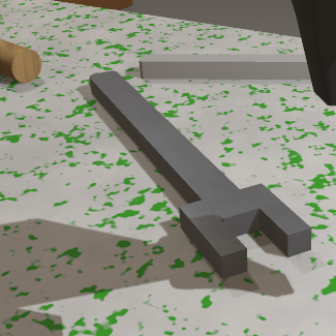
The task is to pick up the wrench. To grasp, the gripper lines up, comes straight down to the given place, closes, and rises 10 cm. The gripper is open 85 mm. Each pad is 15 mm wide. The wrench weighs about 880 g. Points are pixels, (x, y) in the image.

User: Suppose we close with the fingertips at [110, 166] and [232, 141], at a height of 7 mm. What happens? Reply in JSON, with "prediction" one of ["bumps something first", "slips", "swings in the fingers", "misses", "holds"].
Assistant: {"prediction": "holds"}
